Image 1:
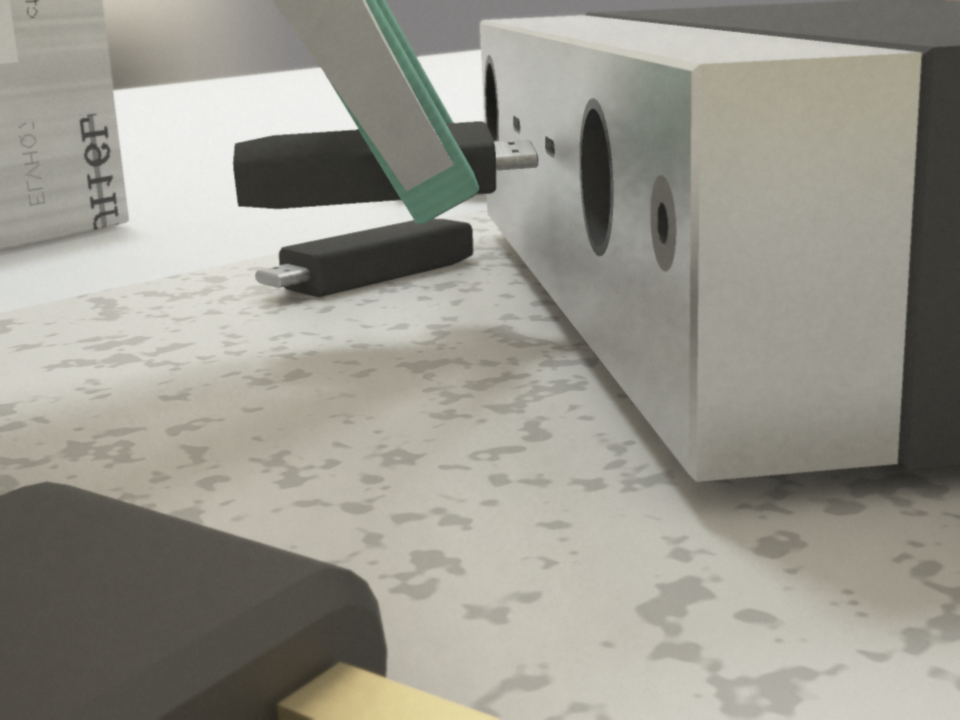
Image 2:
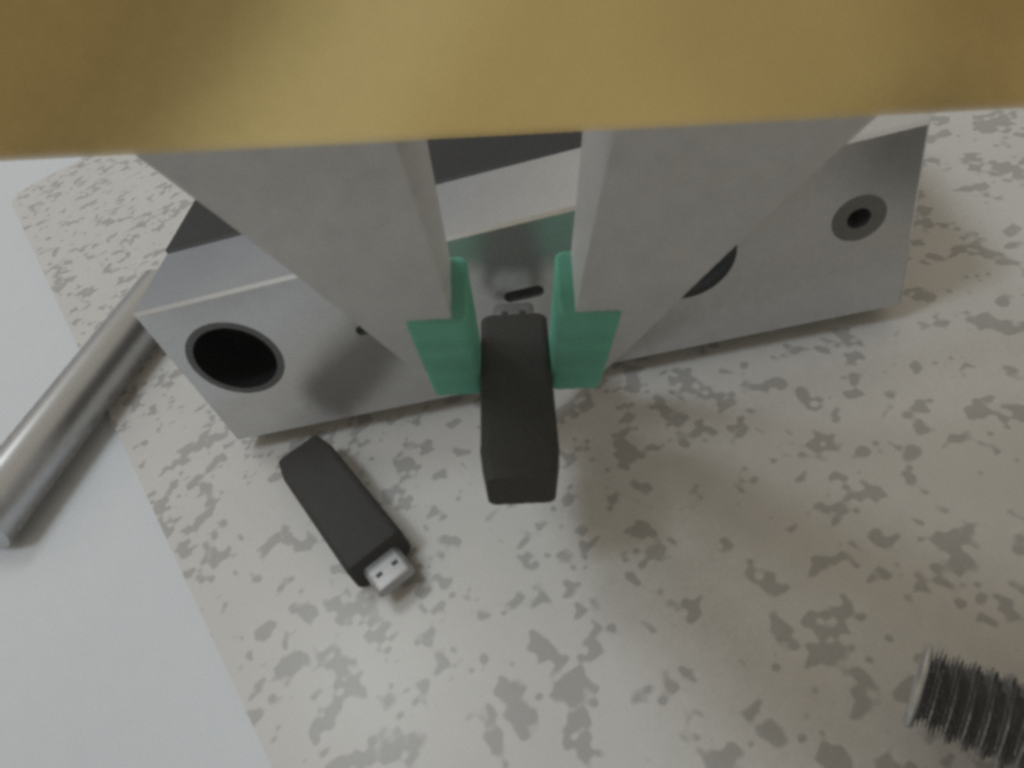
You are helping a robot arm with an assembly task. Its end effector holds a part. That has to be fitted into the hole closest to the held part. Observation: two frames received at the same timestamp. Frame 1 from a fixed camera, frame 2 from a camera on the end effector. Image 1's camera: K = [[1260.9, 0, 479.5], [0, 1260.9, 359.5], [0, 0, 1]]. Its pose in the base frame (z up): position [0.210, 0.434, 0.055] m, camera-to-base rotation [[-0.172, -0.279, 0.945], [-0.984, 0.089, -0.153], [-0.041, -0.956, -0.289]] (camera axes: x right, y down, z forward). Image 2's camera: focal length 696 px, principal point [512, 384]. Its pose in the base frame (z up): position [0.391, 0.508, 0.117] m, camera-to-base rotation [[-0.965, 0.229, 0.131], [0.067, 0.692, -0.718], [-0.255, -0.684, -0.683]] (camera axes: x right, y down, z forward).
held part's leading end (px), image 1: [534, 153]
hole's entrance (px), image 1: [549, 147]
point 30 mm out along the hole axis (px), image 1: [357, 158]
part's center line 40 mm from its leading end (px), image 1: [280, 171]
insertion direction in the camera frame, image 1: [0.99, -0.08, 0.11]
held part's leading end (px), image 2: [513, 307]
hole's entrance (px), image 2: [523, 294]
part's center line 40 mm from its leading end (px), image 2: [520, 458]
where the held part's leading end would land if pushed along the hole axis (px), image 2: [513, 301]
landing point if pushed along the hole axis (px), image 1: [546, 152]
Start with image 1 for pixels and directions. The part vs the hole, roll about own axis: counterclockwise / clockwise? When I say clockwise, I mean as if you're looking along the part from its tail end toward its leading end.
clockwise
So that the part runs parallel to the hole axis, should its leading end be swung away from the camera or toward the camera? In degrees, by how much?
0°
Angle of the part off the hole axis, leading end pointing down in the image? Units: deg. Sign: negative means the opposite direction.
-1
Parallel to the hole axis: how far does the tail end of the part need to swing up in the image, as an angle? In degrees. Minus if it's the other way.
1
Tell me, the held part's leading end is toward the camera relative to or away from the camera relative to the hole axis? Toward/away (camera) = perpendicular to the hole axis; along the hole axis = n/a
away
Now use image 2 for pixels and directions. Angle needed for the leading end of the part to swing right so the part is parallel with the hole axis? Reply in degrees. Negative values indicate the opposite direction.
0
